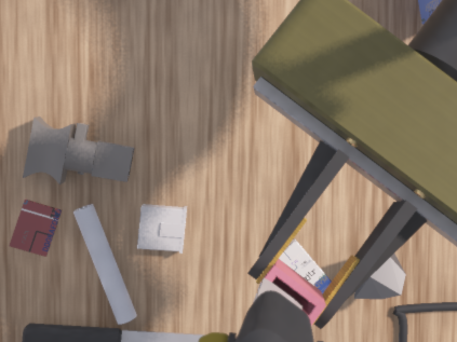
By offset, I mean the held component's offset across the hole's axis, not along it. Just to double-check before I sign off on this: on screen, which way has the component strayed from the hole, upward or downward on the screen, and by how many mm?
Upward, 3.2 mm
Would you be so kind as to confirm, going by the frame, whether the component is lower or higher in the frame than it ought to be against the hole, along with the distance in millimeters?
Higher, 3.2 mm
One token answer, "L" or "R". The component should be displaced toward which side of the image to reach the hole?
R
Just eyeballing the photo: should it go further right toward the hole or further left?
It should go further right.
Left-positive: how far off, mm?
4.0 mm
